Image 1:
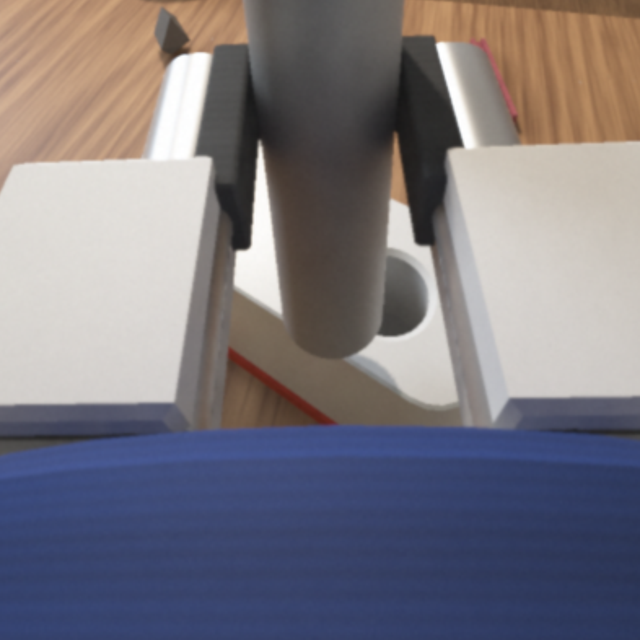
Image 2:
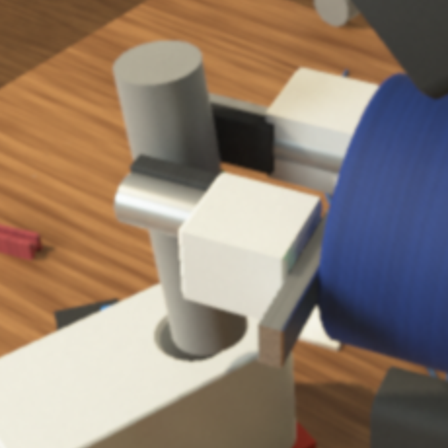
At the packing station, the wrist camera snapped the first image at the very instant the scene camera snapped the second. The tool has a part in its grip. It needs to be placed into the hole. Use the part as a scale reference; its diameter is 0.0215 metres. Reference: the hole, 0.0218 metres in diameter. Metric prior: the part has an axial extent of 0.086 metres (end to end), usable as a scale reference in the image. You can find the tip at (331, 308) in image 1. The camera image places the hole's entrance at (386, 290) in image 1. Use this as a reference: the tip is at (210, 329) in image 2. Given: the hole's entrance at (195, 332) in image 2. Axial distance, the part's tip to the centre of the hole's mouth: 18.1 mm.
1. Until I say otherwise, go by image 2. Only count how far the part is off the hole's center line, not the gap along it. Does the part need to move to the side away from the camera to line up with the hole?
Yes
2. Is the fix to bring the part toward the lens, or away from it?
Away from the lens, 18.5 mm.
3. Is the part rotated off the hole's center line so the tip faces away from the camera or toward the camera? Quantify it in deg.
toward, 3°
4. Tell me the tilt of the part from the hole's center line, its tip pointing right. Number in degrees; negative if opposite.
+4
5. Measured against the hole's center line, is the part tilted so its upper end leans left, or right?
left
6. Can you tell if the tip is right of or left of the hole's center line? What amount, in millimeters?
right, 4.5 mm
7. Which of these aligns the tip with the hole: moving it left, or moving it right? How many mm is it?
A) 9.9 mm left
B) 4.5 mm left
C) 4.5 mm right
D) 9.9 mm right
B
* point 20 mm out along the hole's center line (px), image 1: (390, 247)
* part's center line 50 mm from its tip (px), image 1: (327, 135)
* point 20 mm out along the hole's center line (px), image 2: (189, 282)
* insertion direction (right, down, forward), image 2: [0.00, 0.79, 0.61]
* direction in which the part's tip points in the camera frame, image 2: [0.08, 0.81, 0.58]
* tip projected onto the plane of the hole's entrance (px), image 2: (215, 374)
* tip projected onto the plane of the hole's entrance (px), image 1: (333, 344)
